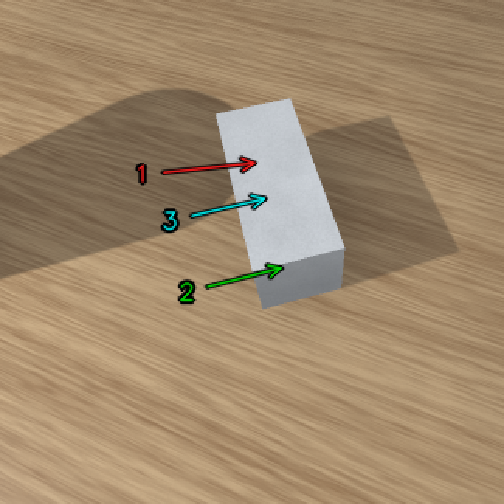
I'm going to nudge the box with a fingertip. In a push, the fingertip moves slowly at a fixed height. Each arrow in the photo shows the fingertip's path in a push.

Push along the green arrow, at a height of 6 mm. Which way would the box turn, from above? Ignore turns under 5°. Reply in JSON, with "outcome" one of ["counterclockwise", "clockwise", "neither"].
{"outcome": "counterclockwise"}
